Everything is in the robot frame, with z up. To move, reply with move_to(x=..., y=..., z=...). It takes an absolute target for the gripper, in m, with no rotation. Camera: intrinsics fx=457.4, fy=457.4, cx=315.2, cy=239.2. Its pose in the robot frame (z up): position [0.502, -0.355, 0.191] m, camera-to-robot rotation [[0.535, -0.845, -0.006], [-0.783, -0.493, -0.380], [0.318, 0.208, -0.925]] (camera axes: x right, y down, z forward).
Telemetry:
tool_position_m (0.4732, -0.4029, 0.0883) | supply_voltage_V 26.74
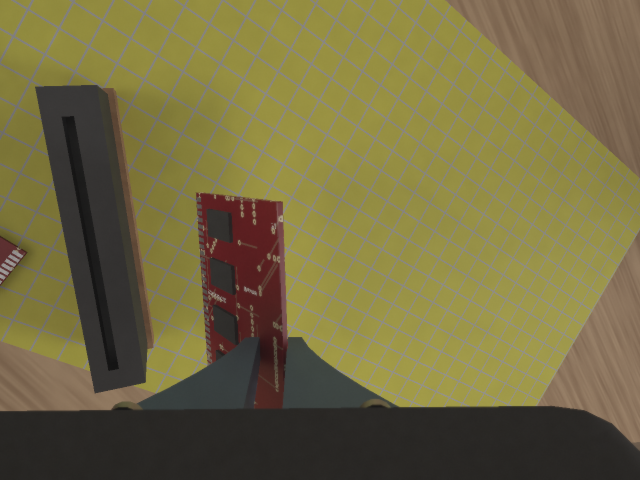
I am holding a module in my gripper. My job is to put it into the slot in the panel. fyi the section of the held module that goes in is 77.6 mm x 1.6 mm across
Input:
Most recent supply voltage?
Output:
26.74 V

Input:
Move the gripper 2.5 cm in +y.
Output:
move_to(x=0.4732, y=-0.3779, z=0.0883)
